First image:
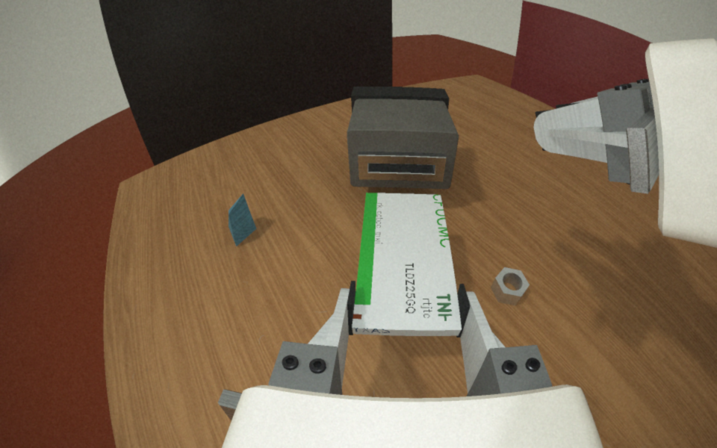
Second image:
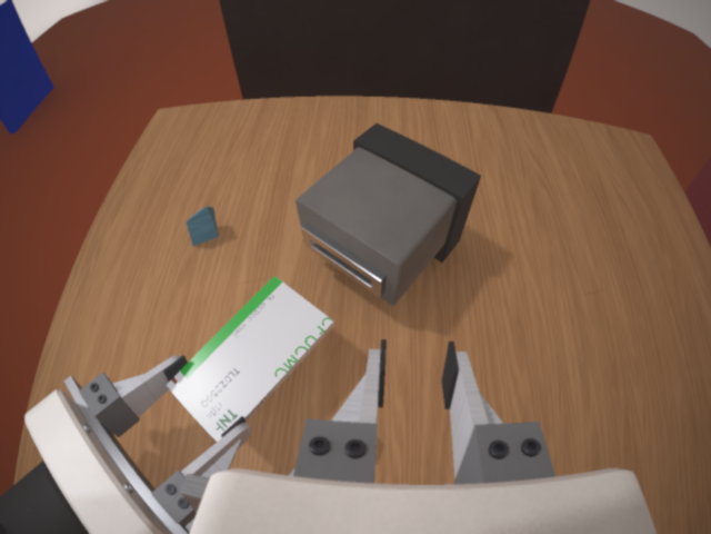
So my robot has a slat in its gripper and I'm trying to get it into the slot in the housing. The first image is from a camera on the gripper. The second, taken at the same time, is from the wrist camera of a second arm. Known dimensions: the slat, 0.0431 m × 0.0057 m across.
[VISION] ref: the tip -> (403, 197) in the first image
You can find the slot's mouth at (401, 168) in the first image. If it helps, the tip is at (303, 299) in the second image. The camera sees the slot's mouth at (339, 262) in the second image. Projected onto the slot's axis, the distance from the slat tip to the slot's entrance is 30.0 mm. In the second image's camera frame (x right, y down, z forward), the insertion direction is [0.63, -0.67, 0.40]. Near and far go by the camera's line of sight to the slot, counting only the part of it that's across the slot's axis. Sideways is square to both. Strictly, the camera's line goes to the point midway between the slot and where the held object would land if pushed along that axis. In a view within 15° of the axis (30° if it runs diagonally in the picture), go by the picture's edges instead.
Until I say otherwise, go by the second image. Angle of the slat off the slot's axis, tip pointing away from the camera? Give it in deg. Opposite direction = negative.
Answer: +0.4
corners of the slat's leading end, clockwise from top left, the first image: (366, 192), (440, 194), (439, 202), (366, 200)
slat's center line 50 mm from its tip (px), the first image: (405, 265)
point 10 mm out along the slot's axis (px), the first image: (402, 177)
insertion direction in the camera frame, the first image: [0.08, -0.70, 0.71]
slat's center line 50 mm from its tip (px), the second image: (238, 367)
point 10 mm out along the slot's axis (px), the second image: (328, 274)
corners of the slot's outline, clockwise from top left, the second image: (310, 239), (371, 280), (370, 286), (311, 246)
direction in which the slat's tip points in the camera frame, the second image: [0.63, -0.67, 0.40]
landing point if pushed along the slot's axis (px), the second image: (339, 262)
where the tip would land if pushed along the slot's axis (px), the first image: (401, 168)
